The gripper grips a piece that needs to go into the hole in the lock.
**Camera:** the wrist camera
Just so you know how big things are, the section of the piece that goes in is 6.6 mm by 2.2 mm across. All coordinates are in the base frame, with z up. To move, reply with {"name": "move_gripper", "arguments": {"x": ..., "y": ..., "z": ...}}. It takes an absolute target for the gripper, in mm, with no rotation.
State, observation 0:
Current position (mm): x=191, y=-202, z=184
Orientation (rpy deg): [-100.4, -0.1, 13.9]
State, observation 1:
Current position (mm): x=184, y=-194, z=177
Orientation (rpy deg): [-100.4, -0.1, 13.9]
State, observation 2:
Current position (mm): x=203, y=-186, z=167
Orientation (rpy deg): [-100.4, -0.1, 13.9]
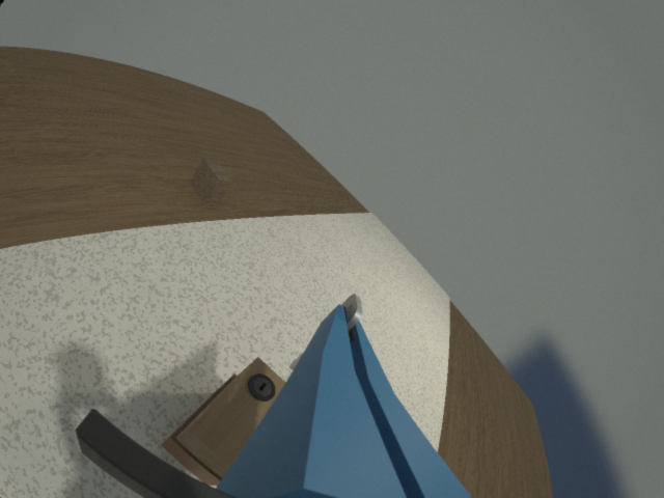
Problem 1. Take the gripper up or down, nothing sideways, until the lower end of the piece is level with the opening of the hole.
{"name": "move_gripper", "arguments": {"x": 203, "y": -186, "z": 139}}
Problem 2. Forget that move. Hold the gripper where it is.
{"name": "move_gripper", "arguments": {"x": 203, "y": -186, "z": 167}}
